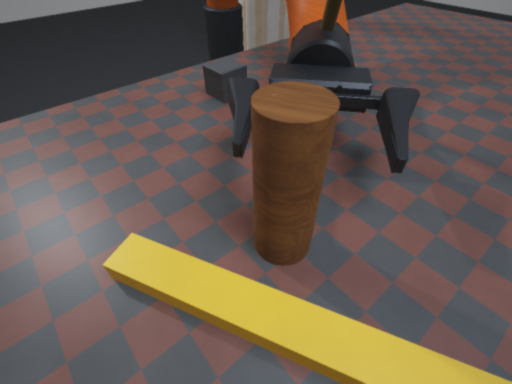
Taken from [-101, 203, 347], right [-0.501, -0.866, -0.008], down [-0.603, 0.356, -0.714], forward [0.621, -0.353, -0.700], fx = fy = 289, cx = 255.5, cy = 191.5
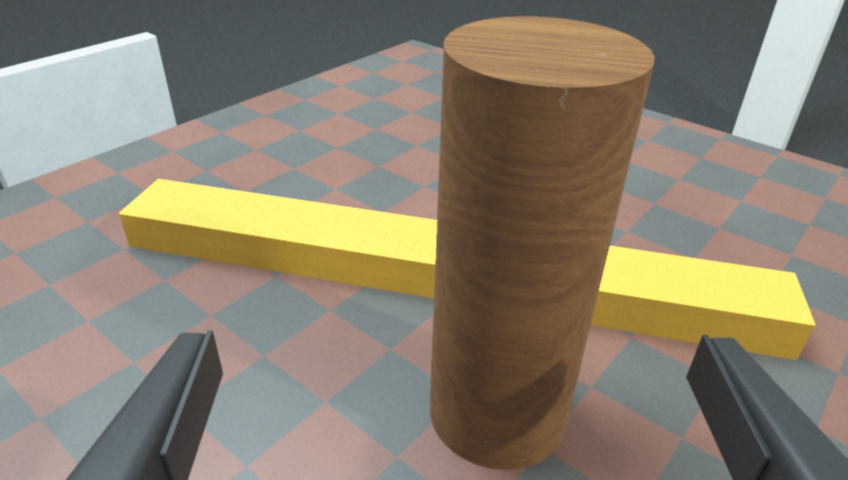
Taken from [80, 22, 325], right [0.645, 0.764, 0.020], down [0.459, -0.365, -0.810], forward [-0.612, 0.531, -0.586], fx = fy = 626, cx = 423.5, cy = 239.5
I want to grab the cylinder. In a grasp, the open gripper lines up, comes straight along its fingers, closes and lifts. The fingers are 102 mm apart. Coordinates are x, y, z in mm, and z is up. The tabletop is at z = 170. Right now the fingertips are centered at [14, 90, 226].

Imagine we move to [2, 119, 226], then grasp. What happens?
It's held firmly, and lifts cleanly.
